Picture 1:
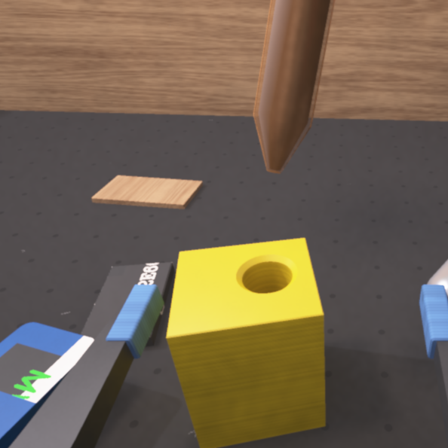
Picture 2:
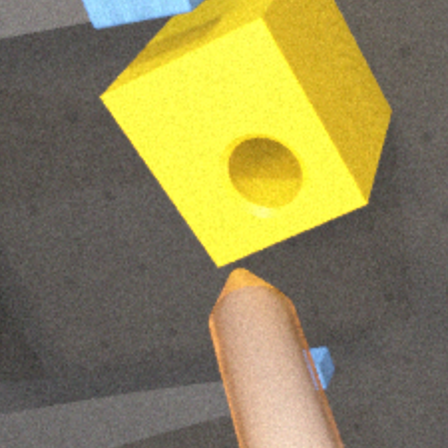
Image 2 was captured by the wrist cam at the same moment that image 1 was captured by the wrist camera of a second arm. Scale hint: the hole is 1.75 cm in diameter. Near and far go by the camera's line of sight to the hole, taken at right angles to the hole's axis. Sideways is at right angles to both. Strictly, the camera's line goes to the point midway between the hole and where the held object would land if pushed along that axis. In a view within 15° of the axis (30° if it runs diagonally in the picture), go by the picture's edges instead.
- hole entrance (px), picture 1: [267, 272]
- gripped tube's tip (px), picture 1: [274, 171]
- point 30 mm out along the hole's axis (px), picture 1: [259, 198]
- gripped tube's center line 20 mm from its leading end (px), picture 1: [285, 104]
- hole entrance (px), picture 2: [263, 176]
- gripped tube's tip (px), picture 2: [240, 277]
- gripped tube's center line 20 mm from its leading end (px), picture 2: [257, 335]
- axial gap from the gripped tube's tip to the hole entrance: 38.9 mm
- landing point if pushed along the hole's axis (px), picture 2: [275, 196]
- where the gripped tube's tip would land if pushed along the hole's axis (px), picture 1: [282, 271]
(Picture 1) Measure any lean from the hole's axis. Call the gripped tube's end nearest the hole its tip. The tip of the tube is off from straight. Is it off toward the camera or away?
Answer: toward
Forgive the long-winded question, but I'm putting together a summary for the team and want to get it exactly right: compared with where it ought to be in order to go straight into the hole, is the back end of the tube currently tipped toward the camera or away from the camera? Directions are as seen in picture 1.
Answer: Away
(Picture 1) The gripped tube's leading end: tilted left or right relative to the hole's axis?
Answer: left
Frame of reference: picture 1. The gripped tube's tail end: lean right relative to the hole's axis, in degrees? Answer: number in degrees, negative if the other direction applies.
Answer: 14
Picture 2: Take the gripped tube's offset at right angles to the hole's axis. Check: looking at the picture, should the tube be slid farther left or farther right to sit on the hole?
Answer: Farther left
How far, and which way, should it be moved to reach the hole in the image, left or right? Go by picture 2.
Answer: 4.1 mm left
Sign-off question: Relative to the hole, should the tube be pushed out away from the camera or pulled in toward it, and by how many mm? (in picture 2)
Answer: In toward the camera, 3.3 mm
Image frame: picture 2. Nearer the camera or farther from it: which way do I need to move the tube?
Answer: Nearer the camera.
